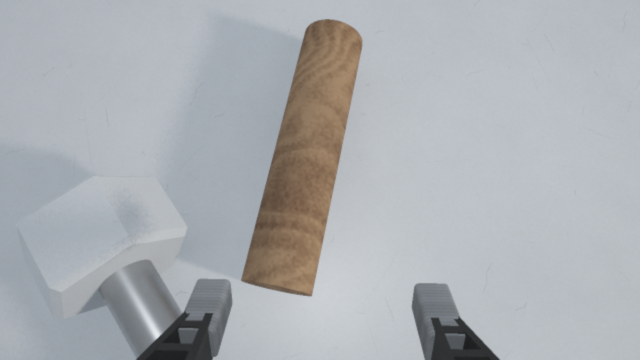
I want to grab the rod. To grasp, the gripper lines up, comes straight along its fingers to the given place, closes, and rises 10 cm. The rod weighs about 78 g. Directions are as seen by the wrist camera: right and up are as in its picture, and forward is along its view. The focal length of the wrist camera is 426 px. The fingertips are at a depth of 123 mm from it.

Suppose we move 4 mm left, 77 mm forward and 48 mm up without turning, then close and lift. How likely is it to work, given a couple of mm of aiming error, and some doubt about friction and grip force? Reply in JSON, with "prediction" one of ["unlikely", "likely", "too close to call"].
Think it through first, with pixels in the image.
Open fingertips: (258, 147) and (369, 149)
Their height above the table: 39 mm
Way in: clear.
Between the pads: nothing. They close 3 mm to the side of it.
Answer: {"prediction": "unlikely"}
